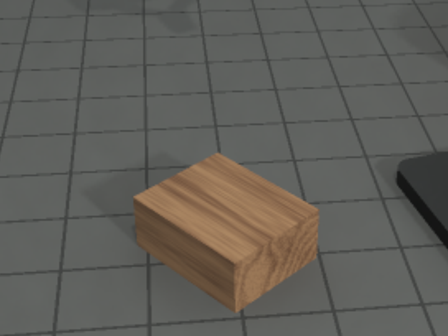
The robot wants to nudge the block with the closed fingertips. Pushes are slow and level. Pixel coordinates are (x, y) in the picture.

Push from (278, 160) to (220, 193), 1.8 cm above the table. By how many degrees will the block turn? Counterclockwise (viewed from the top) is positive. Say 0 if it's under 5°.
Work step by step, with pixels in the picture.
In the picture, it goes mostly left.
The center of mass is at (225, 227). Projected to the push's height, it's at (225, 217).
The push's line passes above the center of mass.
Pushing left, above the center of mass, turns it counterclockwise.
Answer: 19
